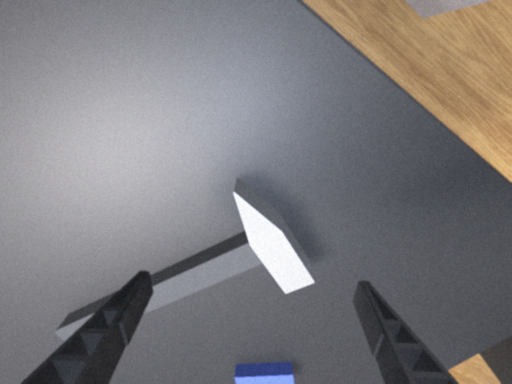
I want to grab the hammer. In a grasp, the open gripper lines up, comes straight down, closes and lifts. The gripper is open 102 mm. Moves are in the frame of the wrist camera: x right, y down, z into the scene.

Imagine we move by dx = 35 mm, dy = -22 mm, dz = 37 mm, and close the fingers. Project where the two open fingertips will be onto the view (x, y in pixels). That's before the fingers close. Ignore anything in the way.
[228, 228] and [386, 235]

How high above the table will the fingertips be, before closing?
13 mm

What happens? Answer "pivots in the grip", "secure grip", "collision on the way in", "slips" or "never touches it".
secure grip

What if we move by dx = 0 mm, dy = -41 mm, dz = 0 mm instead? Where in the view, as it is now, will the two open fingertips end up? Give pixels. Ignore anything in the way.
[151, 200] and [355, 209]

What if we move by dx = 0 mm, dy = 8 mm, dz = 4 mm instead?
[154, 293] and [352, 302]
